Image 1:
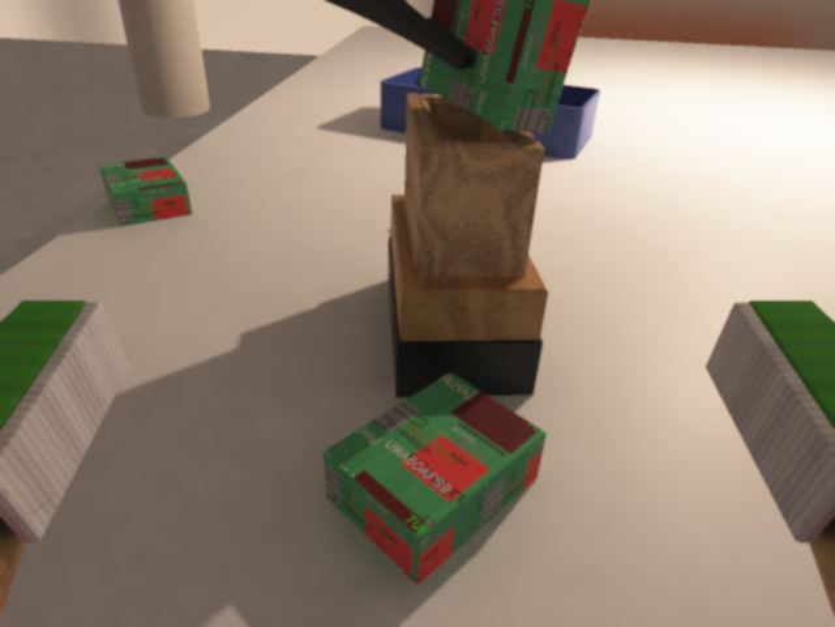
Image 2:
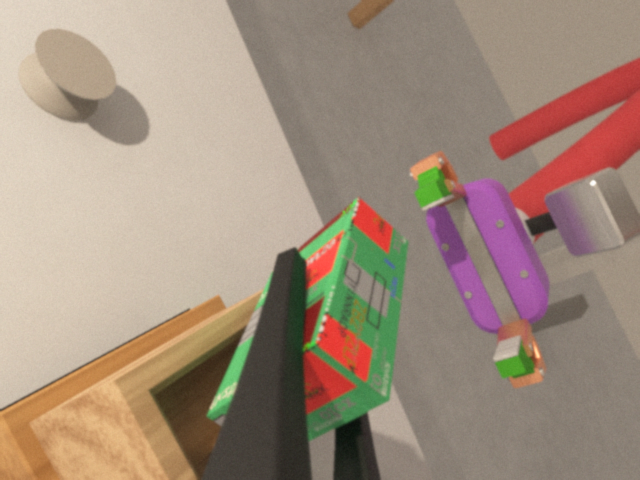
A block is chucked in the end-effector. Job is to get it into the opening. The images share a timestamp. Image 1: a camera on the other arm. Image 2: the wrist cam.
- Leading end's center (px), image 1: (479, 106)
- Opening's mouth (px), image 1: (466, 117)
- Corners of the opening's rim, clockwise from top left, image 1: (427, 98), (484, 99), (514, 141), (443, 140)
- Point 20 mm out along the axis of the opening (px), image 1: (470, 60)
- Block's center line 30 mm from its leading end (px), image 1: (500, 17)
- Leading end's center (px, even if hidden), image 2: (271, 353)
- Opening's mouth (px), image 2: (257, 376)
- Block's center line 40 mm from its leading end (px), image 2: (366, 286)
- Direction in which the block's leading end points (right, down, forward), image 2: [-0.64, 0.53, 0.55]
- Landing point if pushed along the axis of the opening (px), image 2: (260, 357)
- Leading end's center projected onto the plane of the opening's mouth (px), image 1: (477, 120)
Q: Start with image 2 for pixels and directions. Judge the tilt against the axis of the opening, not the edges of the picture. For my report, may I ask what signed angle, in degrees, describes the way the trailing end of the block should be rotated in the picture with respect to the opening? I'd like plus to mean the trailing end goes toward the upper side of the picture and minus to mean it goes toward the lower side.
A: -9°
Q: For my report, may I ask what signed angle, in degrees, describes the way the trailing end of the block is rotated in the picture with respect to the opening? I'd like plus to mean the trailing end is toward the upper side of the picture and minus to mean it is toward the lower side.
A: +9°
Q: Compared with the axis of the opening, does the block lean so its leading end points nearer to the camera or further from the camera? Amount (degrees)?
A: Further, 2°
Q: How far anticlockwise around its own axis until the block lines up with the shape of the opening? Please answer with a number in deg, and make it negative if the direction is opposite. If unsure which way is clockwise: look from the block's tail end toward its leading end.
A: -24
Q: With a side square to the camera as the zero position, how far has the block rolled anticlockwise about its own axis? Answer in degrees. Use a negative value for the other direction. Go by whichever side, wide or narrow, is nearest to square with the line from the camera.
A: +27
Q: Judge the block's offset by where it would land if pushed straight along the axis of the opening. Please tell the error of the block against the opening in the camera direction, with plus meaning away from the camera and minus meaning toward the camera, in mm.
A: +3.5 mm
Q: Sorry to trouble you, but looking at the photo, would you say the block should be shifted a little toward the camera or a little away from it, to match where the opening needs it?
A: toward
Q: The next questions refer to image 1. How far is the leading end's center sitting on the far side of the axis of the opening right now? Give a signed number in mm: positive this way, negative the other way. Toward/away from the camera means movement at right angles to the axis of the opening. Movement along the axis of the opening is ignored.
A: -3.7
